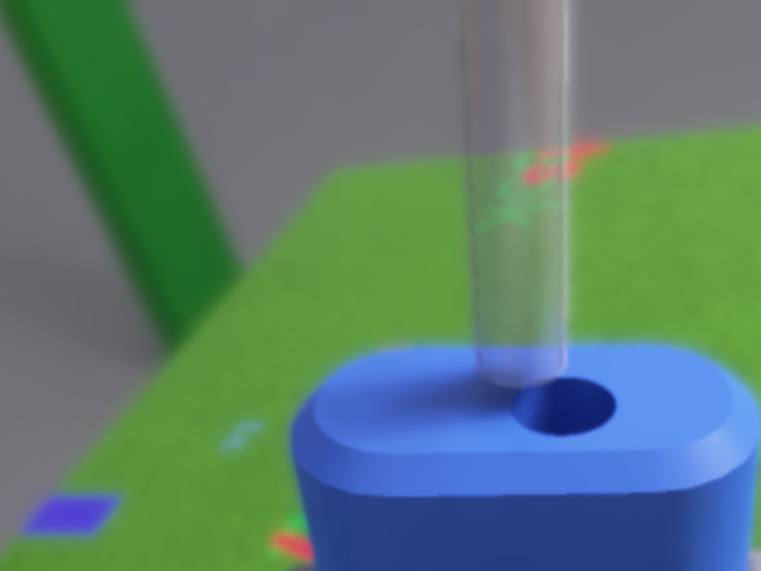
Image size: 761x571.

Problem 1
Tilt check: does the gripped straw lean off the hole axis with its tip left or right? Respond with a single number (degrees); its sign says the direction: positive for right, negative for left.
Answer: -2

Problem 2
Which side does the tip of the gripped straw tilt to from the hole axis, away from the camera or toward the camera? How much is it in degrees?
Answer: 2 degrees away

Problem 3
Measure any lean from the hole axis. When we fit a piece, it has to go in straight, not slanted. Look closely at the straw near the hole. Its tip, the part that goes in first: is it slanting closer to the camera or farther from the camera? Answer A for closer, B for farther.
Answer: B

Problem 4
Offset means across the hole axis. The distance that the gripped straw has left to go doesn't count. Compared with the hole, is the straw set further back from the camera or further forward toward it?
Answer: Further back

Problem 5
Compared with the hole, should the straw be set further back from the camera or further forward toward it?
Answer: Further forward

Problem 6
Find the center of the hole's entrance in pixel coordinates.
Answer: (563, 405)

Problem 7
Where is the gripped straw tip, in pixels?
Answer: (520, 360)

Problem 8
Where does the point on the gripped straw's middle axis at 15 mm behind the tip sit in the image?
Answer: (515, 164)

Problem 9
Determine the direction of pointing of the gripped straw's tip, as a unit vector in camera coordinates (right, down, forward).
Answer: [-0.03, 0.76, 0.65]

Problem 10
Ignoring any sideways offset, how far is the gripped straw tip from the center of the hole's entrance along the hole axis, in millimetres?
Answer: 2.4 mm

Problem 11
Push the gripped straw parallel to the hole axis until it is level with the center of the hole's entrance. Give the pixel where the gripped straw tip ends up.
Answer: (522, 388)

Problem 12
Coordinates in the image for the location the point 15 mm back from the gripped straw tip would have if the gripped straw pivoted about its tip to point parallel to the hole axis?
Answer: (509, 162)

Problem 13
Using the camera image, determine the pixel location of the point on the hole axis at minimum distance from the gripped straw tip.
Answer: (562, 377)

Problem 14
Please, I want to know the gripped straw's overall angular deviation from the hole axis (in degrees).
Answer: 2
